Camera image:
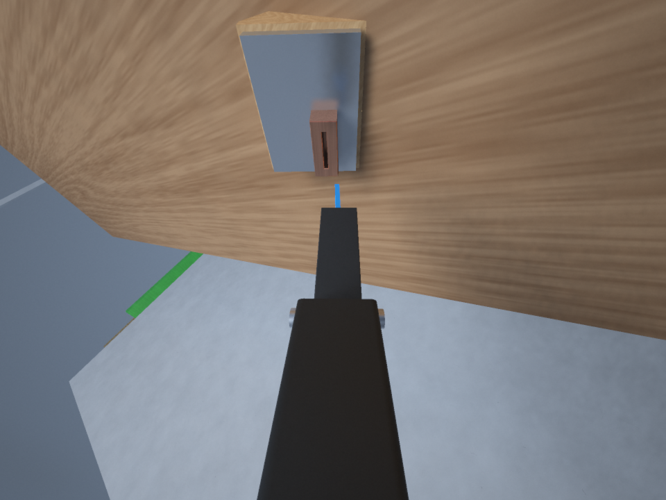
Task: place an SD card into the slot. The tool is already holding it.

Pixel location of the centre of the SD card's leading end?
(337,203)
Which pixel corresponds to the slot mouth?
(325,151)
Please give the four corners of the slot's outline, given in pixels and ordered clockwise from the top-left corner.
(321,132), (326,132), (328,168), (324,168)
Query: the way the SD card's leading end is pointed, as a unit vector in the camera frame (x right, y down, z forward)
[-0.03, -0.77, 0.64]
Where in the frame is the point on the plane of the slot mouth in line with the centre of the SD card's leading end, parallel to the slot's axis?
(338,152)
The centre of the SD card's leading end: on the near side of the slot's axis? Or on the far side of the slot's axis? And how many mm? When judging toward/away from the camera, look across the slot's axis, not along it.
far side, 0.4 mm
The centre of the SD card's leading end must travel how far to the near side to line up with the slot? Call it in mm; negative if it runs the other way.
0.4
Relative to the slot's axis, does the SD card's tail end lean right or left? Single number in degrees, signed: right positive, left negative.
2
